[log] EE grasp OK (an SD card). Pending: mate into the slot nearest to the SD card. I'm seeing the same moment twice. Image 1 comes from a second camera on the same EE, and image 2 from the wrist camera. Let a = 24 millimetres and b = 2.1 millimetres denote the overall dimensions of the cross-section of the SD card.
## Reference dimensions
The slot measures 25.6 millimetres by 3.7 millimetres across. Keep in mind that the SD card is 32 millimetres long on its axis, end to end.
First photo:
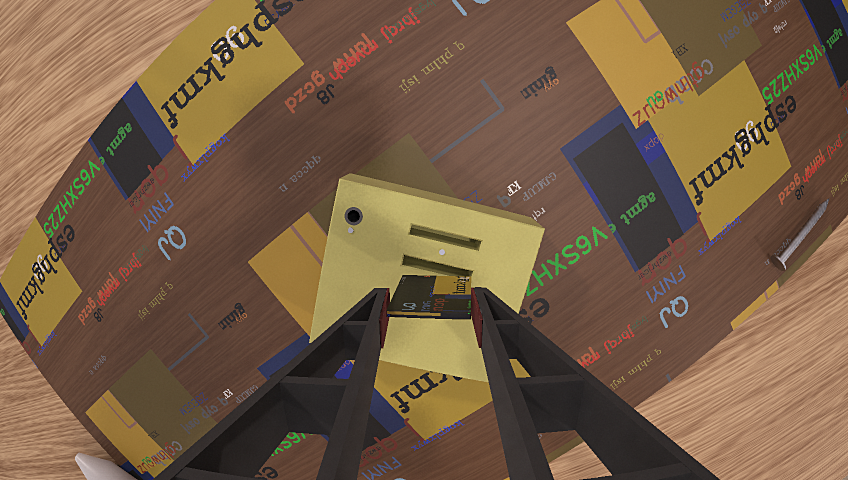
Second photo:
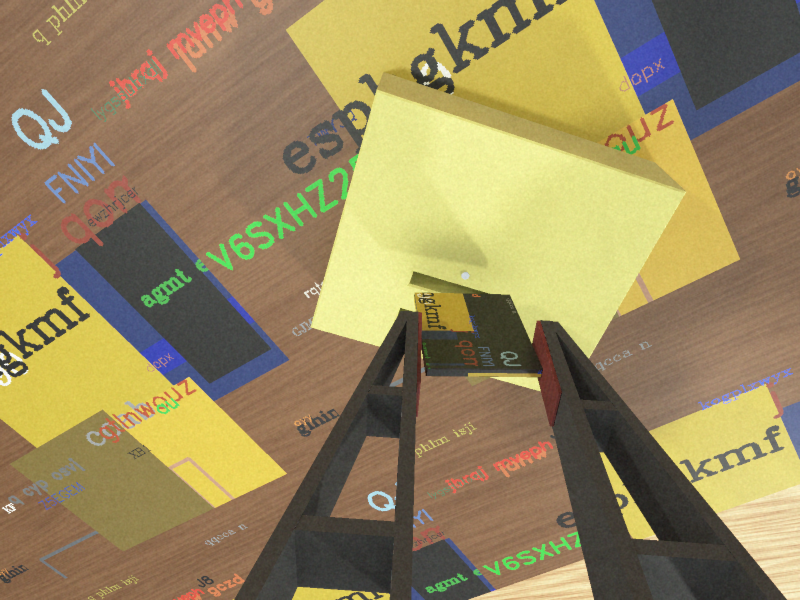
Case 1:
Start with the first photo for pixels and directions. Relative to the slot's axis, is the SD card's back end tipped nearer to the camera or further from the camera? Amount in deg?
further, 1°
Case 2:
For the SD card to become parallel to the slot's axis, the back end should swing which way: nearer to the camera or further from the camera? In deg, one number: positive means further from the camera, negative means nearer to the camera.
-1
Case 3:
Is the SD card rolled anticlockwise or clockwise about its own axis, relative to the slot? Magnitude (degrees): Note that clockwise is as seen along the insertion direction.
anticlockwise, 14°
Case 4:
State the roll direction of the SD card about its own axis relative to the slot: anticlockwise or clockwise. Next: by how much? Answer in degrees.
anticlockwise, 14°
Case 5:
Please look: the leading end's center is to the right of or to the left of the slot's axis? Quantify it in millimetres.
left, 1 mm
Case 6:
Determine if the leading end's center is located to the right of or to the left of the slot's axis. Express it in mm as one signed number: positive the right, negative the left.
-1
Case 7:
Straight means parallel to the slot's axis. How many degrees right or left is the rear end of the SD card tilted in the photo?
6° left.
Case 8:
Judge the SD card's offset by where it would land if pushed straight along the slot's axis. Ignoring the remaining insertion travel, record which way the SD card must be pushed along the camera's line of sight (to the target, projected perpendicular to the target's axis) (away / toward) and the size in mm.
Toward, 2 mm
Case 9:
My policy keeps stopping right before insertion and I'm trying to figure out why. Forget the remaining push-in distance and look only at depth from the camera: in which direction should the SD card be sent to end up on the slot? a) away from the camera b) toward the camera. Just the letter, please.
b
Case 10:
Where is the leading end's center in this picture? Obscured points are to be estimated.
x=436, y=278
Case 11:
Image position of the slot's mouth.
x=437, y=268
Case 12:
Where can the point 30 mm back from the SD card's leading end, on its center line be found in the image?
x=428, y=312
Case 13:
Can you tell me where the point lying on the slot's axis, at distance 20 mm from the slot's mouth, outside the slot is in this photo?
x=439, y=286
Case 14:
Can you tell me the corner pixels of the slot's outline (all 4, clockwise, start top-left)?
x=404, y=255, x=473, y=271, x=470, y=281, x=401, y=265
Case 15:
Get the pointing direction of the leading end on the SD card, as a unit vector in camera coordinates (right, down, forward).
[0.10, -0.25, 0.96]
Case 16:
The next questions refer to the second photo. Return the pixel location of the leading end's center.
x=461, y=296
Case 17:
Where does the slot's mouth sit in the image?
x=458, y=292
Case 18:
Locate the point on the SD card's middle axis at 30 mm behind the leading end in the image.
x=483, y=367
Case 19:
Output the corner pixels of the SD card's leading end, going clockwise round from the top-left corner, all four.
x=414, y=292, x=509, y=294, x=508, y=301, x=413, y=299
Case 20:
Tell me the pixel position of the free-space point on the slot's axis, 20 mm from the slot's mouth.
x=462, y=334
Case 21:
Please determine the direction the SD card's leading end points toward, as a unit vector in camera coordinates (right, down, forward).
[-0.06, -0.49, 0.87]
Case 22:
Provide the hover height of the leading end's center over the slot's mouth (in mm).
6 mm
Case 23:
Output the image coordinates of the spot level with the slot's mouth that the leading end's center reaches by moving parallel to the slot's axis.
x=460, y=285
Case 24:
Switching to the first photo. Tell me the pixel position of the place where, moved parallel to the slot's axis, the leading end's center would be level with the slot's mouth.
x=436, y=273
